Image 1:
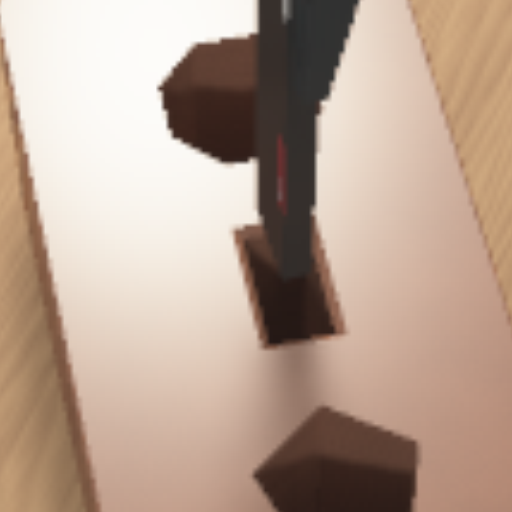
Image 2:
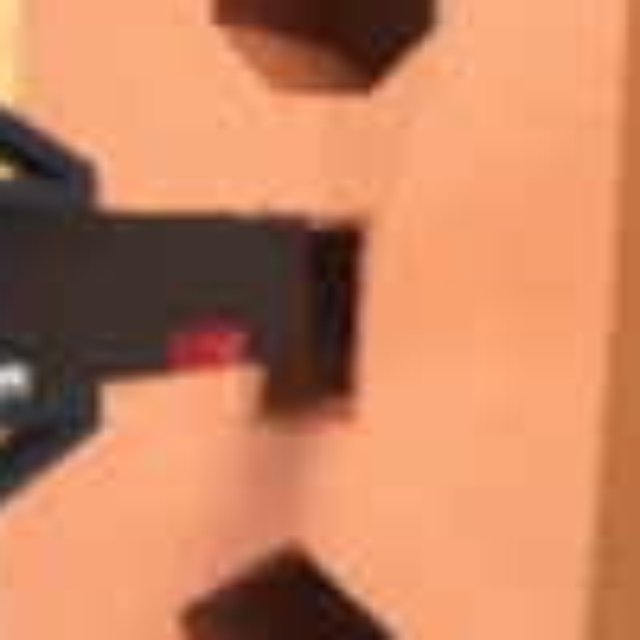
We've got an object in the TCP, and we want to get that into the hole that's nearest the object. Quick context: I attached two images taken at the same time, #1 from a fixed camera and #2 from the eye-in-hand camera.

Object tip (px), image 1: [283, 240]
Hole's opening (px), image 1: [288, 280]
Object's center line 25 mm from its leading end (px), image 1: [285, 162]
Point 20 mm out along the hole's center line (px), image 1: [290, 221]
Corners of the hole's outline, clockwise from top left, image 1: [242, 234], [307, 222], [336, 328], [269, 341]
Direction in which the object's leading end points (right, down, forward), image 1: [0.00, 0.49, 0.87]
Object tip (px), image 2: [288, 286]
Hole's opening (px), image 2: [306, 323]
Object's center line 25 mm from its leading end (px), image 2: [208, 290]
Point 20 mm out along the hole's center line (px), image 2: [246, 329]
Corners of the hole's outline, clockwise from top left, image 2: [265, 223], [359, 229], [347, 424], [253, 415]
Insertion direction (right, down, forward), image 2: [0.46, -0.05, 0.89]
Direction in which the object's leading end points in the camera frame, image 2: [0.46, -0.05, 0.89]
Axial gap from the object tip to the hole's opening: 7 mm
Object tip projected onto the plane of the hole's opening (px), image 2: [307, 285]
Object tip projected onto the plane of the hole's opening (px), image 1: [282, 260]
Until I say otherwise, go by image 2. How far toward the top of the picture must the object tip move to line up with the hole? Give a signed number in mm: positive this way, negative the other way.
-5
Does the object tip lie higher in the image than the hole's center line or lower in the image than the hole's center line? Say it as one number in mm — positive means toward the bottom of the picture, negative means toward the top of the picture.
-5
